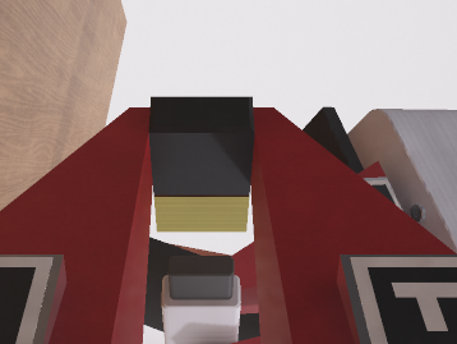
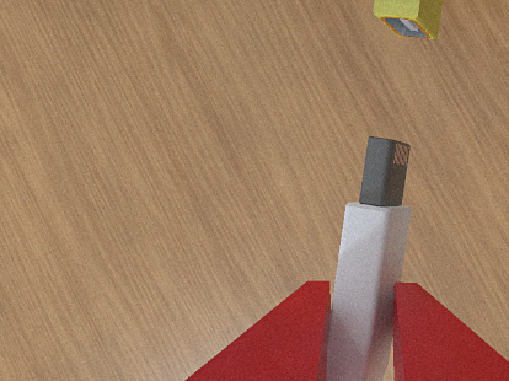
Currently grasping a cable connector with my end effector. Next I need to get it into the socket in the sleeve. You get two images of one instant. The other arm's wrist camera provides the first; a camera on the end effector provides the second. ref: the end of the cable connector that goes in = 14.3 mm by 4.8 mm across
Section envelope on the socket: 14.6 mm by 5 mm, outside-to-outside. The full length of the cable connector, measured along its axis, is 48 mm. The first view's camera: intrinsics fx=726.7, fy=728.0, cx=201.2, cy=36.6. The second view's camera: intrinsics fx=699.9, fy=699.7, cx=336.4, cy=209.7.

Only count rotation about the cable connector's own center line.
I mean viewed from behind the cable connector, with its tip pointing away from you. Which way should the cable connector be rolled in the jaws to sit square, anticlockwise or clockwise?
Clockwise
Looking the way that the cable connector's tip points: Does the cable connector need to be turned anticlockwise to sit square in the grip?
No
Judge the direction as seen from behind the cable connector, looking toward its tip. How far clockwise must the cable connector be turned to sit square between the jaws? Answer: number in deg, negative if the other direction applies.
17
